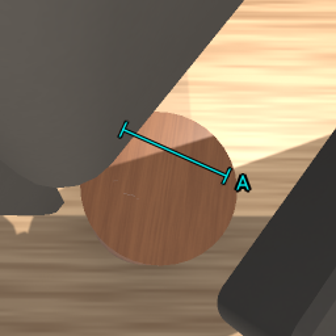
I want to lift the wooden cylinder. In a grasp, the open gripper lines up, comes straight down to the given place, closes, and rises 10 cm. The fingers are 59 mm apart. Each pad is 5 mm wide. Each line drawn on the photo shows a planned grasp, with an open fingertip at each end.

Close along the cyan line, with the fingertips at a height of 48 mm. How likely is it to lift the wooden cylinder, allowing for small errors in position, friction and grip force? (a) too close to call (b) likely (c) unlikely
c
